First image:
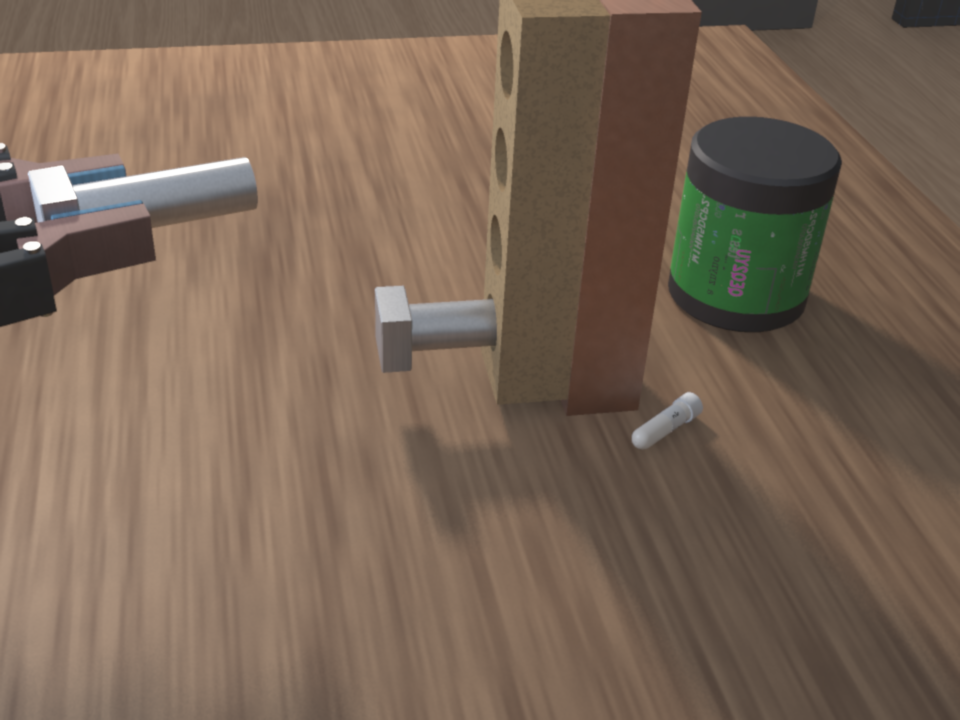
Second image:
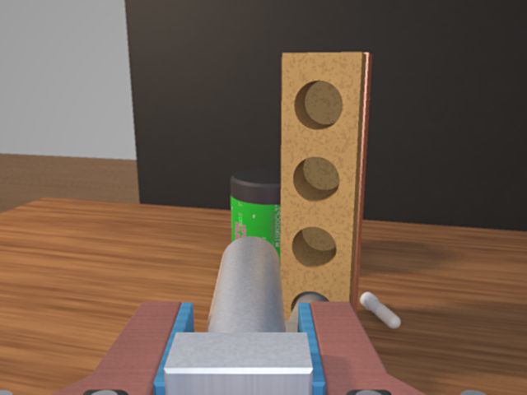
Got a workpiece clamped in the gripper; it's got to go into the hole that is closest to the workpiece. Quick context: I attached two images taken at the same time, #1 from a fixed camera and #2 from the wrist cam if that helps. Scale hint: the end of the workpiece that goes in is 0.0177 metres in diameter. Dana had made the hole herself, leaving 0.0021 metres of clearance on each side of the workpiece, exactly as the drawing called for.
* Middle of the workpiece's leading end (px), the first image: (249, 183)
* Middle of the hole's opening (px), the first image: (501, 159)
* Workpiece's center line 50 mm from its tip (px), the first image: (98, 209)
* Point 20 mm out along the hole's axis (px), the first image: (443, 162)
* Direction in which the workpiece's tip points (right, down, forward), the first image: [0.90, -0.23, 0.38]
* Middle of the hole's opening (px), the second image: (315, 179)
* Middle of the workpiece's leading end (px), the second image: (250, 263)
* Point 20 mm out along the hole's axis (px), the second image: (307, 190)
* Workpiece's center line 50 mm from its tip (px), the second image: (243, 364)
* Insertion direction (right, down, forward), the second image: [0.28, -0.25, 0.93]
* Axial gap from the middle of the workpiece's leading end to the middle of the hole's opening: 85.0 mm
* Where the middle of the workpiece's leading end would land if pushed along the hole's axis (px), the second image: (305, 194)
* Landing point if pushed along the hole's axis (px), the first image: (497, 172)
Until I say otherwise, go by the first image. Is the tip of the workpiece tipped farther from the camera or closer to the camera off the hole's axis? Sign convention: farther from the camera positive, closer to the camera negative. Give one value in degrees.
+15
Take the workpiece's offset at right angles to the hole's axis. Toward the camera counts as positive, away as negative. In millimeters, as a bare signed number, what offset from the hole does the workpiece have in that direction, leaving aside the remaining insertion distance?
-7.7
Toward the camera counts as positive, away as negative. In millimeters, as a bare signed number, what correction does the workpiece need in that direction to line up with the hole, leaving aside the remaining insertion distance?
7.7
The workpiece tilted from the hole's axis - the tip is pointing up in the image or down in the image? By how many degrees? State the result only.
Up, 7°
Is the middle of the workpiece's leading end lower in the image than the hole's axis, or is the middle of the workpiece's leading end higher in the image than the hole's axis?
Lower
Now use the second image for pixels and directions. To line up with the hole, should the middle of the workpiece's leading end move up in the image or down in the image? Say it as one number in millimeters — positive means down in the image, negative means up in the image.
-7.4
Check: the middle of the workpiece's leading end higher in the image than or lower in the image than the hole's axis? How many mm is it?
Lower, 7.4 mm
